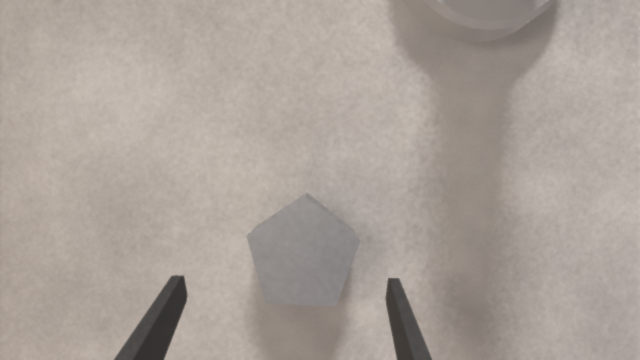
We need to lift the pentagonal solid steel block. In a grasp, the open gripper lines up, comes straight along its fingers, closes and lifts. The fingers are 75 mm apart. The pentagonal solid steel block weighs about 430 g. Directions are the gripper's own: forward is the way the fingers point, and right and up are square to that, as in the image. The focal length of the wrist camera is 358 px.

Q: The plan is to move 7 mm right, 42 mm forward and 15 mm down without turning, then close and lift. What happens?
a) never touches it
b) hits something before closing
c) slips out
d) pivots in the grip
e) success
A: e
